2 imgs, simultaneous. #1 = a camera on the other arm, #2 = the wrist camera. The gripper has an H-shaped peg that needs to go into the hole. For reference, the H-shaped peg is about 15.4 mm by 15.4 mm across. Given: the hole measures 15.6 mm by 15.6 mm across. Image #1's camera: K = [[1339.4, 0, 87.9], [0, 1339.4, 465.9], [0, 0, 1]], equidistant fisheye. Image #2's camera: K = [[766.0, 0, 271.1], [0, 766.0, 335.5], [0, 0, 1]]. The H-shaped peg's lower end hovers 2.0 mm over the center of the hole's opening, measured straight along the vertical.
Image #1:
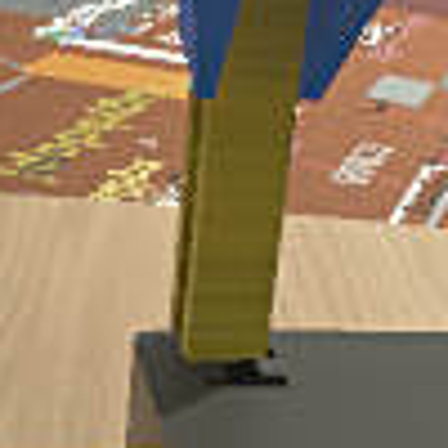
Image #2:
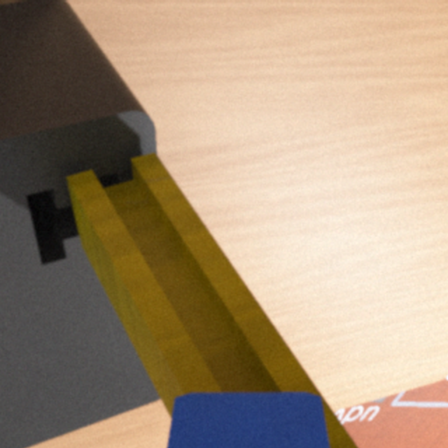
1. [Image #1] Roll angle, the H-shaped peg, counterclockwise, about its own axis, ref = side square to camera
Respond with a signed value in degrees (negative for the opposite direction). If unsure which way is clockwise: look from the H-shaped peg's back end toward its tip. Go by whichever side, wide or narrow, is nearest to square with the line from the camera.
17

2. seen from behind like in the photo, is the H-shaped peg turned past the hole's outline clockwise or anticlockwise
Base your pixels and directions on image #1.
anticlockwise

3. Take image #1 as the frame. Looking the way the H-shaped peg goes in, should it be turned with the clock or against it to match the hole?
With it

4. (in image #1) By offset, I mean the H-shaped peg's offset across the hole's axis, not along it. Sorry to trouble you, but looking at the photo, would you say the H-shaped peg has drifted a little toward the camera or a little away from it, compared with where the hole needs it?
away
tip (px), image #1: (216, 340)
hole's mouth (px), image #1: (240, 366)
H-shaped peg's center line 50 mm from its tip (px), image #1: (242, 88)
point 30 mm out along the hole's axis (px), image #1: (258, 218)
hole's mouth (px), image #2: (78, 220)
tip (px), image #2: (117, 200)
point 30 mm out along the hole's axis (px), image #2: (141, 337)
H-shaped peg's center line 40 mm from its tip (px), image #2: (214, 363)
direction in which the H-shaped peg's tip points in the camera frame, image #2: [-0.46, -0.68, 0.57]
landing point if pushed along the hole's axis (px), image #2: (113, 194)
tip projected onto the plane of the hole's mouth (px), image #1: (215, 350)
